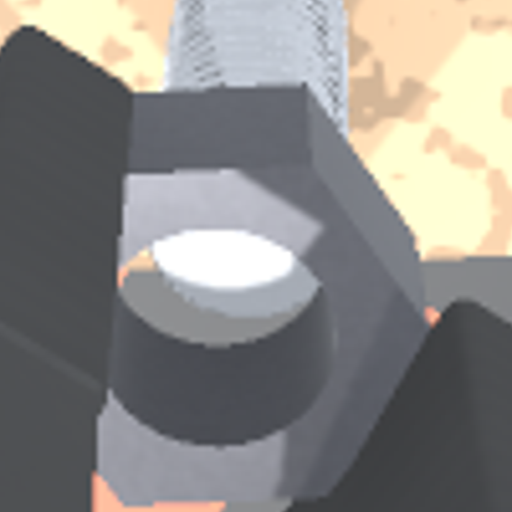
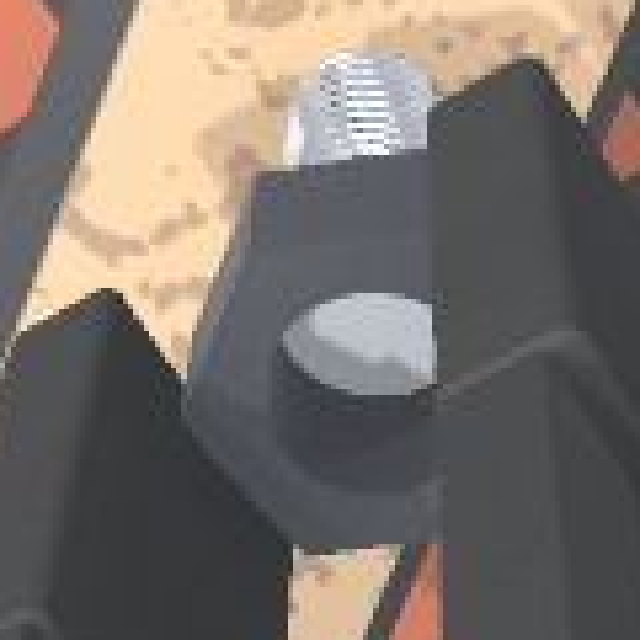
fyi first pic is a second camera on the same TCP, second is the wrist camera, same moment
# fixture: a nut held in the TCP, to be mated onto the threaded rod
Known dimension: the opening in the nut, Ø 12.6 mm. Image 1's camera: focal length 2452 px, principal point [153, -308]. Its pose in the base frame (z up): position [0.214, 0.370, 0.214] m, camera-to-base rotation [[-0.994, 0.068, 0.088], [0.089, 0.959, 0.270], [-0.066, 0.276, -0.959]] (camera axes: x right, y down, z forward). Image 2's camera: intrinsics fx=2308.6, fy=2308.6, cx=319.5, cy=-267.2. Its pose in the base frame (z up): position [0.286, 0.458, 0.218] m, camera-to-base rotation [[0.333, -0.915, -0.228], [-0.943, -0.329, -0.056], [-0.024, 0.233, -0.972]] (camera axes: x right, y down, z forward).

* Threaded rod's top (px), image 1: [245, 230]
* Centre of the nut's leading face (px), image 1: [216, 244]
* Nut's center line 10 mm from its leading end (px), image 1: [215, 337]
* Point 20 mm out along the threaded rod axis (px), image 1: [233, 430]
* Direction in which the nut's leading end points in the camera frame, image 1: [0.03, -0.27, 0.96]
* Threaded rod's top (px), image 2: [367, 313]
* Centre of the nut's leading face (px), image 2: [376, 302]
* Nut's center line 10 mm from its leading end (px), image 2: [374, 393]
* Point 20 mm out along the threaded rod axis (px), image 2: [365, 497]
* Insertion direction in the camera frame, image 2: [0.02, -0.23, 0.97]
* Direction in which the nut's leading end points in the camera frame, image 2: [0.03, -0.27, 0.96]
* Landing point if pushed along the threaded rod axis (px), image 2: [376, 290]
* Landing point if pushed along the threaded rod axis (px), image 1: [217, 231]
